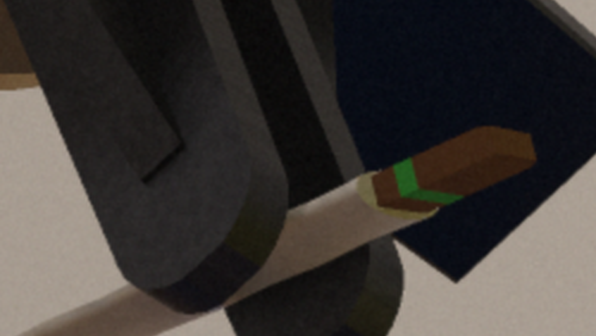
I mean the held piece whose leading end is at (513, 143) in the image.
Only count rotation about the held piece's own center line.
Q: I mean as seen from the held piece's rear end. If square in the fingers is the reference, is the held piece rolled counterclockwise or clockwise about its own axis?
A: clockwise

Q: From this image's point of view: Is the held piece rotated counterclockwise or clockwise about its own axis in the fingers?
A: counterclockwise
